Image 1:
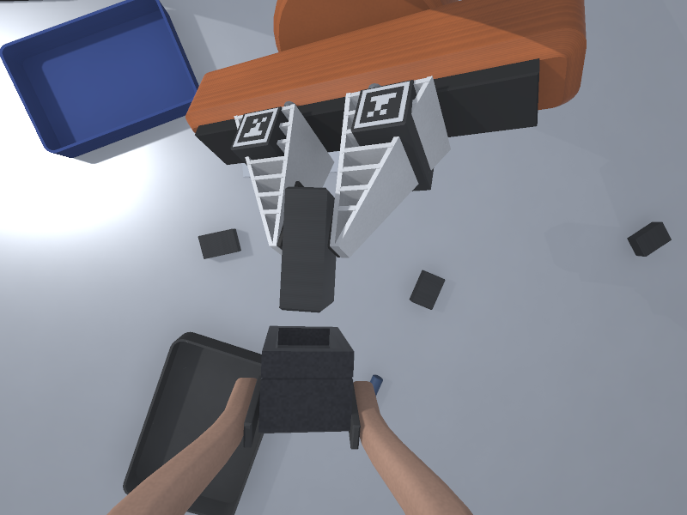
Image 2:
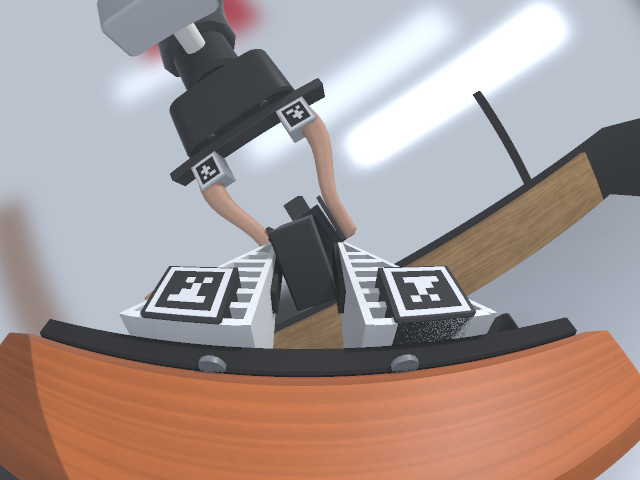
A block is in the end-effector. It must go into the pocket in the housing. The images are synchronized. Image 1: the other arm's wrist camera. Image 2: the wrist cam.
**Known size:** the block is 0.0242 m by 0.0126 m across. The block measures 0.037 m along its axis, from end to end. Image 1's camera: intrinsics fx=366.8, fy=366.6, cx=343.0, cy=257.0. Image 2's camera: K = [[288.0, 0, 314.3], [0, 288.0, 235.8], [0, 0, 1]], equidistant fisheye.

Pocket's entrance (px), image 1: x=306, y=336
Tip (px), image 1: x=309, y=306
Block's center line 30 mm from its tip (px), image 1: x=313, y=214
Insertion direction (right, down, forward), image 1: [-0.04, 1.00, 0.00]
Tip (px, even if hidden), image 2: x=307, y=247
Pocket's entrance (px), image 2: x=317, y=257
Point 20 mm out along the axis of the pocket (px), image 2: x=318, y=266
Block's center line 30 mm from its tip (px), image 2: x=304, y=262
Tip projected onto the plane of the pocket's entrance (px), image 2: x=307, y=244
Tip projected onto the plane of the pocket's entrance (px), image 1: x=307, y=341

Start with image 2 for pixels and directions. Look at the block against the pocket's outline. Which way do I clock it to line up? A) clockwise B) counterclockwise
B

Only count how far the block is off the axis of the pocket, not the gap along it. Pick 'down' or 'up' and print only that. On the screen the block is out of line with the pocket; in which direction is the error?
up

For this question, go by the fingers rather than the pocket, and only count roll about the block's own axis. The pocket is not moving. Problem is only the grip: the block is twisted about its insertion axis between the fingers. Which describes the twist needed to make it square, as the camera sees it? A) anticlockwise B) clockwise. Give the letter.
B

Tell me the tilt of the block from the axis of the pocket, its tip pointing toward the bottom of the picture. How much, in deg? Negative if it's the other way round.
0

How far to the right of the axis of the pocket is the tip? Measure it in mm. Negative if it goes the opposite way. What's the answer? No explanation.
-4

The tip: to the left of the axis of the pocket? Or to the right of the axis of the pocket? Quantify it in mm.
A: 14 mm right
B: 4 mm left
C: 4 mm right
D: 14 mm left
B
